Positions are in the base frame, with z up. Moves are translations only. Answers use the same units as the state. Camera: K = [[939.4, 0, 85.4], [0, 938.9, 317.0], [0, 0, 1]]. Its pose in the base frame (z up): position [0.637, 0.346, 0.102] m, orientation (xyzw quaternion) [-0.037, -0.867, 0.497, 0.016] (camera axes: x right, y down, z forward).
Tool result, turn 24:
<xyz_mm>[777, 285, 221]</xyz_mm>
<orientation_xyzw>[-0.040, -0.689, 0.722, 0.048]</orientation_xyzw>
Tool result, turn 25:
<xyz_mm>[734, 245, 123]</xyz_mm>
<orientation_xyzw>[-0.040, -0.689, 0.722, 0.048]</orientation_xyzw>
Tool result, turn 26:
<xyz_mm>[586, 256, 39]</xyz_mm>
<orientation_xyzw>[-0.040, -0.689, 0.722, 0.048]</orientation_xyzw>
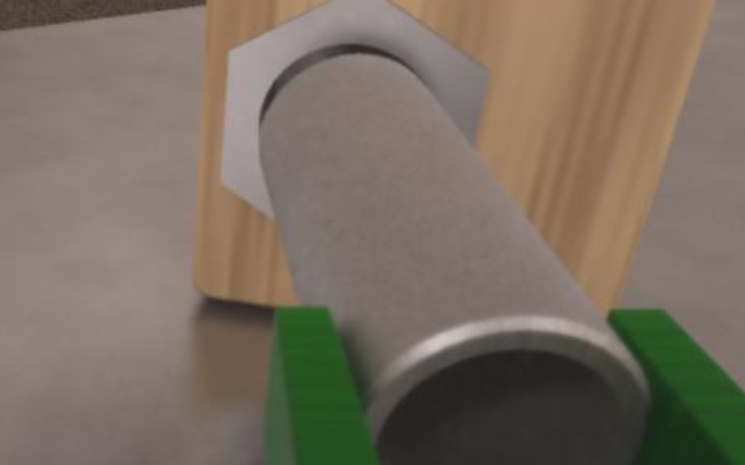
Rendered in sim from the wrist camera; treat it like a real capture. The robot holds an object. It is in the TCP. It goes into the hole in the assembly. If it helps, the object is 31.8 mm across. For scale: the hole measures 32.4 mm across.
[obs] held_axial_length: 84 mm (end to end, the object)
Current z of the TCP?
39 mm

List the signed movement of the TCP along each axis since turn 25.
[-148, 11, -84]
